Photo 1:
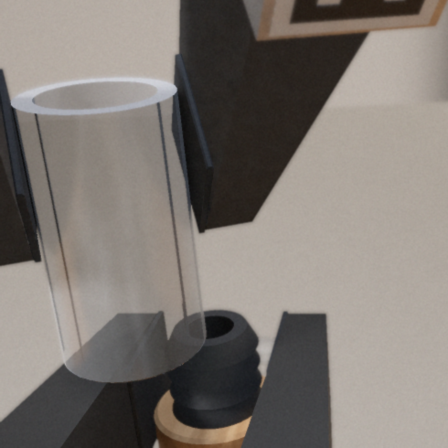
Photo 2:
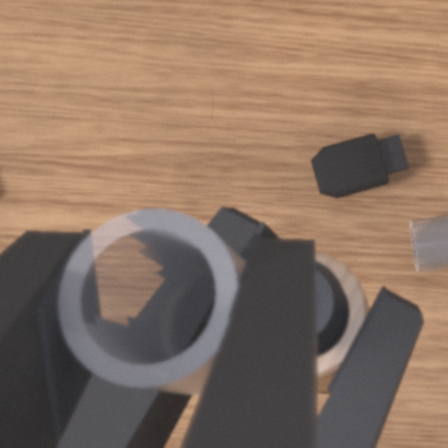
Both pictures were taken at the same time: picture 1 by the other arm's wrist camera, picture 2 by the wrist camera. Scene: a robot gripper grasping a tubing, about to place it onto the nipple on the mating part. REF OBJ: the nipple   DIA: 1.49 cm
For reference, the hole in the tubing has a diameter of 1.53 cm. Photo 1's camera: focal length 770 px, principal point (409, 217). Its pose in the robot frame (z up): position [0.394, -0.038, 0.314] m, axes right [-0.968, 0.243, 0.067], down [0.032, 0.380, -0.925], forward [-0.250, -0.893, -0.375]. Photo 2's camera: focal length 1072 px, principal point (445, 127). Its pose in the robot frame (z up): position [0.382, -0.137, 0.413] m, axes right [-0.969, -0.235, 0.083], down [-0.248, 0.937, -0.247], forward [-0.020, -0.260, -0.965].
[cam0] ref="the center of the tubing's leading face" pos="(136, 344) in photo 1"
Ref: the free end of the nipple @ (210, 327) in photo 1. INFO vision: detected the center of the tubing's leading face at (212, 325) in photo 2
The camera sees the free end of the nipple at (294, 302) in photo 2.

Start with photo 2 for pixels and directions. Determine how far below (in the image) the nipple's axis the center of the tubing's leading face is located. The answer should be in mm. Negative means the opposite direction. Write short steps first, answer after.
Leading end at (212, 325), nipple at (294, 302)
Gap along the axis ≈ 2.0 mm
Pushed straight on, it lands at (215, 326)
Its miss has a component of 24.2 px down in the image
Scale that way ≈ 6.76 px/mm
Offset = 24.2 / 6.76 = 3.6 mm
So: 3.6
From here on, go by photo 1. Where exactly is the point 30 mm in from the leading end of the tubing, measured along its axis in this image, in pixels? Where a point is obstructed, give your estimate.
(105, 151)
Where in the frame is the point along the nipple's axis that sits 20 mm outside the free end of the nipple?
(197, 210)
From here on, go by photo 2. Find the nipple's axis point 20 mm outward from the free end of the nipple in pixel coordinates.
(277, 284)
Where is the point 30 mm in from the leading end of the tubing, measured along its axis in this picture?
(164, 303)
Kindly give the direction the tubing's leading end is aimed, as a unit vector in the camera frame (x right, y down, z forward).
[-0.02, 0.27, 0.96]
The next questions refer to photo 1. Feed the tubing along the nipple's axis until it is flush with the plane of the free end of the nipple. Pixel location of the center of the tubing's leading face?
(138, 356)
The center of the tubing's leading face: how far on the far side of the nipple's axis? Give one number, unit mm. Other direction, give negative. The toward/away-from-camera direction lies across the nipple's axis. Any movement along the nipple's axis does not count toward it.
-5.2
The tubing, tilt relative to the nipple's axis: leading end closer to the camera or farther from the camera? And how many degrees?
Farther, 1°
